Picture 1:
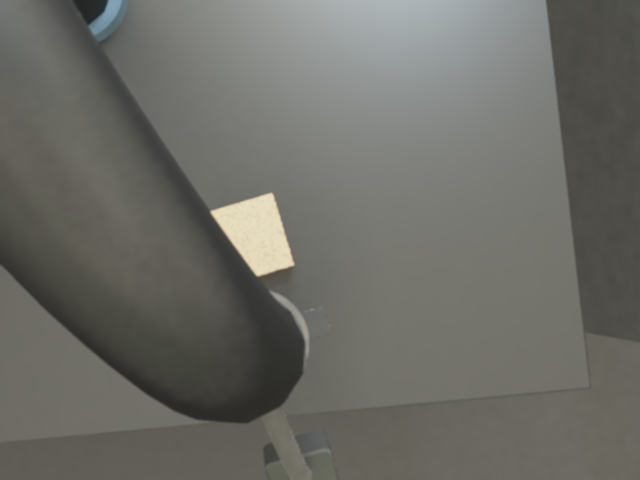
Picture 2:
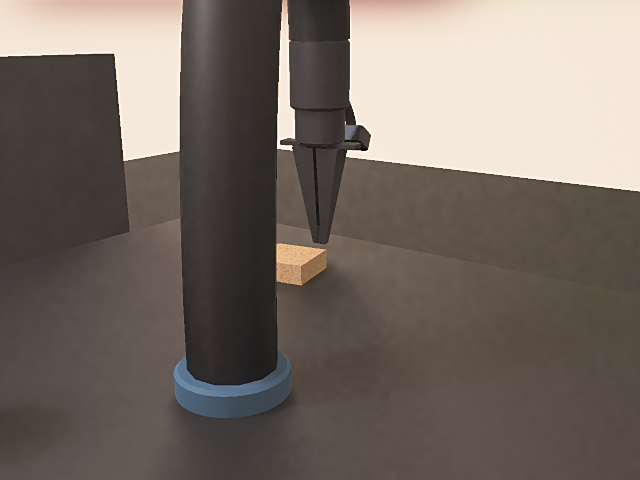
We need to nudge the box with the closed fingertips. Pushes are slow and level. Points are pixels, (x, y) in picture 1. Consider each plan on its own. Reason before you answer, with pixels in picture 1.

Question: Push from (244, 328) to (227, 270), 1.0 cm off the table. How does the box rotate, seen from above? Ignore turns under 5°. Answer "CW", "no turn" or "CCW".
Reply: Center of mass: (249, 240)
Looking along the push, its line passes 2.6 cm left of the center of mass.
Pushing on the left turns it clockwise.
Answer: CW

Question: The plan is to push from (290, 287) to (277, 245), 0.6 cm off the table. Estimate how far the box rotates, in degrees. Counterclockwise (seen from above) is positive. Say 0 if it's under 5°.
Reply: Center of mass: (249, 240)
Looking along the push, its line passes 2.3 cm right of the center of mass.
Pushing on the right turns it counterclockwise.
Answer: 15

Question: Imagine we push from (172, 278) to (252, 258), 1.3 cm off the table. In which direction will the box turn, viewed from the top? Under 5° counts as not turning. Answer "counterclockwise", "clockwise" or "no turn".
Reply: Center of mass: (249, 240)
Looking along the push, its line passes 1.7 cm right of the center of mass.
Pushing on the right turns it counterclockwise.
Answer: counterclockwise
